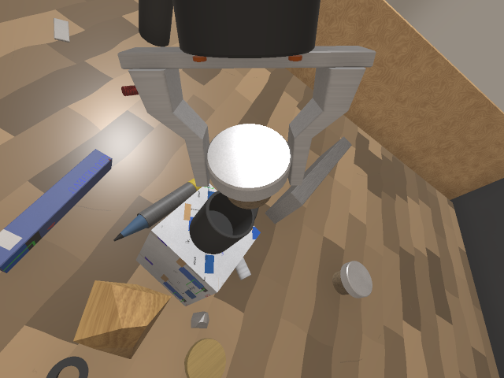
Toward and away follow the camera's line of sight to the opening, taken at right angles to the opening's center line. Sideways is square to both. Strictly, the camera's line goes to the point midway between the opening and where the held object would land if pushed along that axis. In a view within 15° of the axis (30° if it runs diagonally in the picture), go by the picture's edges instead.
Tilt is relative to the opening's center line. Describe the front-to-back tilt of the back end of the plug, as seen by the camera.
Leaning toward the camera
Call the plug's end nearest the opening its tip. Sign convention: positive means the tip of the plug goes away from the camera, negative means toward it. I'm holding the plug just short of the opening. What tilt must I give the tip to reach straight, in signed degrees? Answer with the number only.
-18.5
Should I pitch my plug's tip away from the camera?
No.
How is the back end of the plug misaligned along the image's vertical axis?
Tilted up
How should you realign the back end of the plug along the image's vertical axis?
Tilt it down
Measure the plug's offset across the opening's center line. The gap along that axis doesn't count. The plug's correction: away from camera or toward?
Toward the camera.
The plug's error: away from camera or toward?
Away from the camera.
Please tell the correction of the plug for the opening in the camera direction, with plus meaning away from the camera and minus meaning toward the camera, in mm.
-6.3 mm
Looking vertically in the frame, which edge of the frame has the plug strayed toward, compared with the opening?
The top edge
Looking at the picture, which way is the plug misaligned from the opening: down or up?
Up
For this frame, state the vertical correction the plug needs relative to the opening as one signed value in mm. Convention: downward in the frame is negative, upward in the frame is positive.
-3.3 mm
